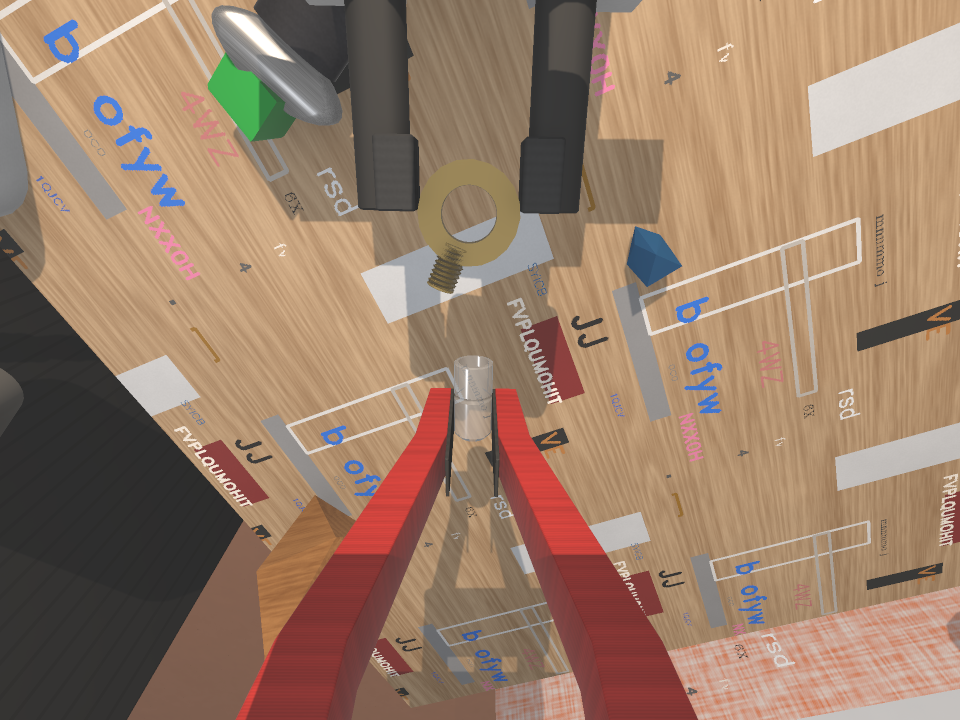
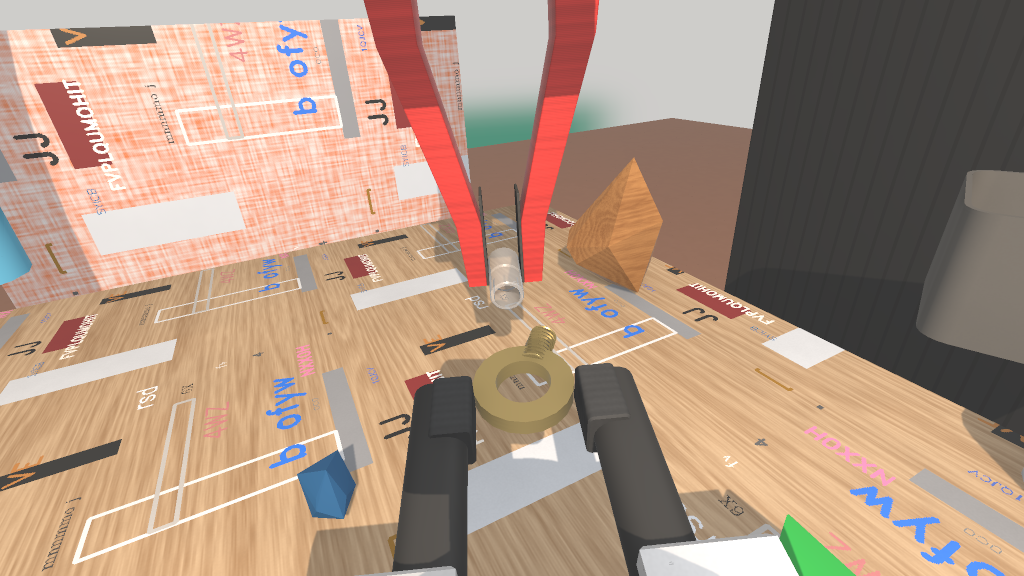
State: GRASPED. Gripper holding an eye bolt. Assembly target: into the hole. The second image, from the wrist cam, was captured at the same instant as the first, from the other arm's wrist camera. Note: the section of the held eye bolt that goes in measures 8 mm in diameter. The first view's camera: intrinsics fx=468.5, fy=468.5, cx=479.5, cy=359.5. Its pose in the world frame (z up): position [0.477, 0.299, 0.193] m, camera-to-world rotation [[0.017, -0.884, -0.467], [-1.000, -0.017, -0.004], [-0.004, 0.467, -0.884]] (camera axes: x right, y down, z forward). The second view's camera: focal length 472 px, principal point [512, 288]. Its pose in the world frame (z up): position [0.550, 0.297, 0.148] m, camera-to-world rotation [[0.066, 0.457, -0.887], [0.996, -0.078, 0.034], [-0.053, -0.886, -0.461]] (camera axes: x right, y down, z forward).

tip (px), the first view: [439, 288]
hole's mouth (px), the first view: [473, 361]
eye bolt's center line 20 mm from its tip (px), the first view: [468, 217]
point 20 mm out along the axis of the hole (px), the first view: [474, 292]
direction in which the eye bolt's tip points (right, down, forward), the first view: [-0.39, 0.87, 0.30]
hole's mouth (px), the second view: [507, 296]
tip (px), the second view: [543, 335]
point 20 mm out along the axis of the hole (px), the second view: [511, 336]
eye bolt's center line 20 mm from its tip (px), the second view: [524, 384]
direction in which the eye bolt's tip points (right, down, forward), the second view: [0.30, -0.57, 0.76]
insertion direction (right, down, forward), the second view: [-0.07, -0.57, 0.82]
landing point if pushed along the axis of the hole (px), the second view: [535, 293]
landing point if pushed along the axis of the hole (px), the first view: [440, 361]
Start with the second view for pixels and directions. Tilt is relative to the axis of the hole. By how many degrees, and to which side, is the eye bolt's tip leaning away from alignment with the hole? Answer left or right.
22 degrees, right
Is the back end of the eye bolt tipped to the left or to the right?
left
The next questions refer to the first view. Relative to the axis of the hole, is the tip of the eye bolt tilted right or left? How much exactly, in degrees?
22° left
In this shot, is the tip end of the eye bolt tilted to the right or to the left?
It's tilted to the left.
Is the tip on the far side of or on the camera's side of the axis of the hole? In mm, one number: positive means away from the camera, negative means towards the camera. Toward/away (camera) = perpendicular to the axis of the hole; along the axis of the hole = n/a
-0.1
